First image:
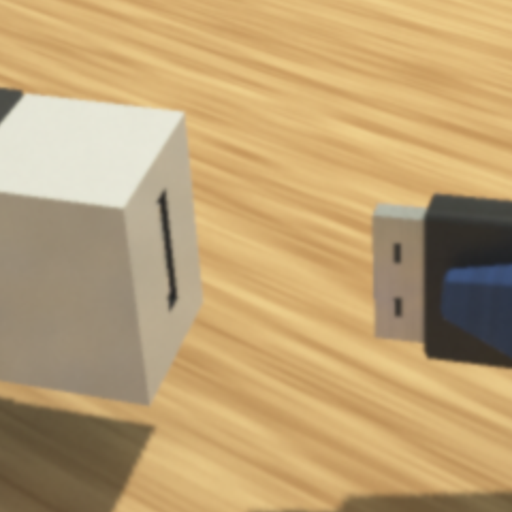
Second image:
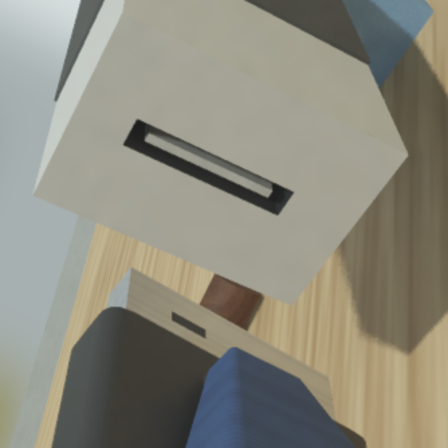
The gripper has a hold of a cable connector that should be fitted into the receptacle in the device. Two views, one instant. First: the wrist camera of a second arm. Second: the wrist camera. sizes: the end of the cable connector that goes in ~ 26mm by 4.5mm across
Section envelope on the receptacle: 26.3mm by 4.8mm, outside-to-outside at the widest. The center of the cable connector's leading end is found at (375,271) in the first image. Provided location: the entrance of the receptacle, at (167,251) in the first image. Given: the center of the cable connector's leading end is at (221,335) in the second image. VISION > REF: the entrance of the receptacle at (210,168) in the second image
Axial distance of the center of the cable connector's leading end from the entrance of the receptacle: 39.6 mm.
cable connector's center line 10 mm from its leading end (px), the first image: (430,277)
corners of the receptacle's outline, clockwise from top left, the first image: (165,187), (177,298), (169,313), (156,201)
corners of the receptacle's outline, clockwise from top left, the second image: (136,118), (294,192), (277,216), (122,145)
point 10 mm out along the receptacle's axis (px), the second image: (212,205)
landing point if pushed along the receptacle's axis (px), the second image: (209,157)
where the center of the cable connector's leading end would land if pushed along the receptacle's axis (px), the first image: (170,242)
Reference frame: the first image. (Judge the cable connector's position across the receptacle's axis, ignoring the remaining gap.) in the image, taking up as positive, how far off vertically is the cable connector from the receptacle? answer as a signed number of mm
+1.8 mm
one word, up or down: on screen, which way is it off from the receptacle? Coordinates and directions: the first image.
up
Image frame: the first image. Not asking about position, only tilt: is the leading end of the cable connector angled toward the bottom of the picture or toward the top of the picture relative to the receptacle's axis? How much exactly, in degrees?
down, 2°
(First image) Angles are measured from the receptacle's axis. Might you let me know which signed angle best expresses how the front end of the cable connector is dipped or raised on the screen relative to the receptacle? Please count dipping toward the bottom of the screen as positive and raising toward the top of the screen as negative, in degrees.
+2°
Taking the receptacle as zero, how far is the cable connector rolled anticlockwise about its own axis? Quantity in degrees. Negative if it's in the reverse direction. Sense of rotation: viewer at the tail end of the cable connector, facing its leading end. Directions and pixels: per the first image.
-6
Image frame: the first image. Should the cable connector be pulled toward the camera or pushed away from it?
pulled
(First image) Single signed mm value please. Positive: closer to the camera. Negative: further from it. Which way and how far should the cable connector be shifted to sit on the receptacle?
0.7
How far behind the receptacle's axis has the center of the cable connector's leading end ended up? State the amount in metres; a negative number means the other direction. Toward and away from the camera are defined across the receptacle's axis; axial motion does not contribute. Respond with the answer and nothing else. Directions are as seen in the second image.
-0.0019
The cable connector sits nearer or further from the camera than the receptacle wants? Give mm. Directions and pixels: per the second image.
Nearer, 1.9 mm.
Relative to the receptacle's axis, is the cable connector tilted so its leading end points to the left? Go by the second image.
no
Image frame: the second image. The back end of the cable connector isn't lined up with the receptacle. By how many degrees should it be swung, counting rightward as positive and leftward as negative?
+2°
